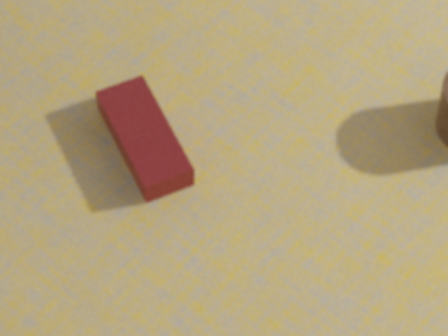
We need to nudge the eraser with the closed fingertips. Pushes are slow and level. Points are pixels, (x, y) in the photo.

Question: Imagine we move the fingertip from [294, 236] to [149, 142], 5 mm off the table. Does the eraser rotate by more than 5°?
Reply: Yes
